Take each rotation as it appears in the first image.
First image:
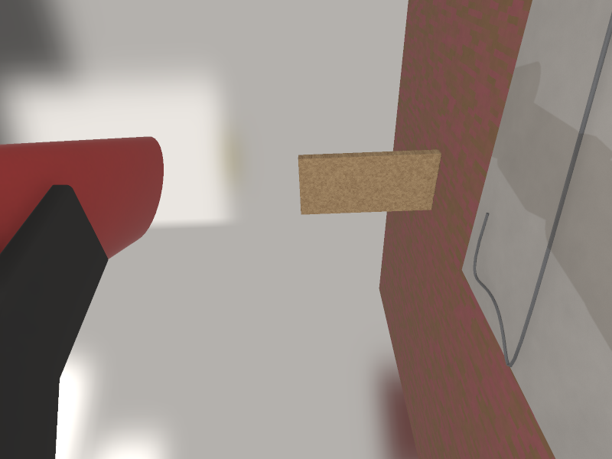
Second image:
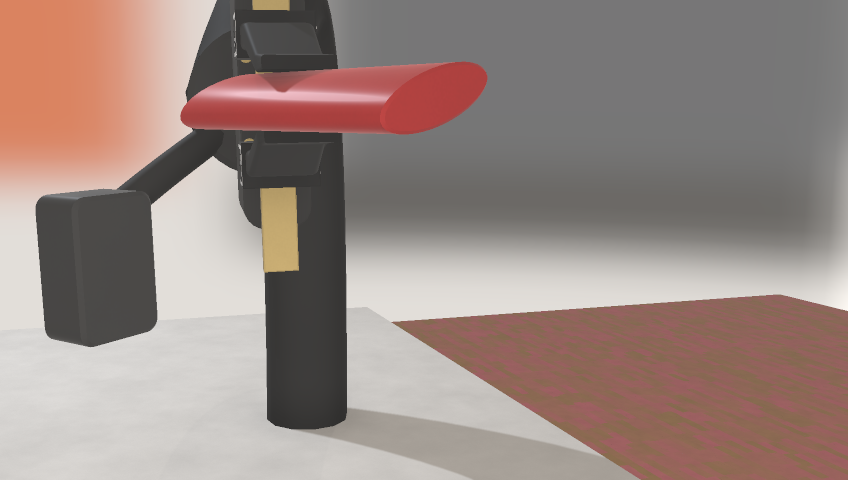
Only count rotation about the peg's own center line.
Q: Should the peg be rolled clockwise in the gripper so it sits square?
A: No

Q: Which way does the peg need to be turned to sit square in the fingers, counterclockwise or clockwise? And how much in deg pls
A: Counterclockwise, 17.1 degrees
